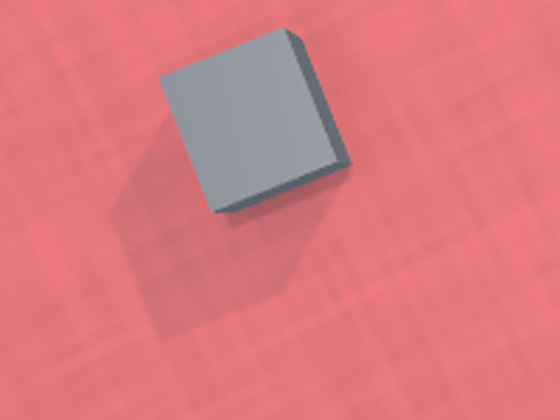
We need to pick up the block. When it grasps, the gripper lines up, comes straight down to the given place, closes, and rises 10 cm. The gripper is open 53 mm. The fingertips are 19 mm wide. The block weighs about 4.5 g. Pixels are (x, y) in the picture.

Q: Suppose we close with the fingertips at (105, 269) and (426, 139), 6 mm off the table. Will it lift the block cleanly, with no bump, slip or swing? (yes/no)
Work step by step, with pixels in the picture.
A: Way in: clear.
The fingers overlap it by 5 mm from their tips.
Width at the pads: 19 mm
Once gripped, the pads press on it head-on.
Weight: about 4.5 g
Center of mass: (258, 122), 8 mm horizontally from the middle of where it's gripped
The pads can hold that.
Answer: yes
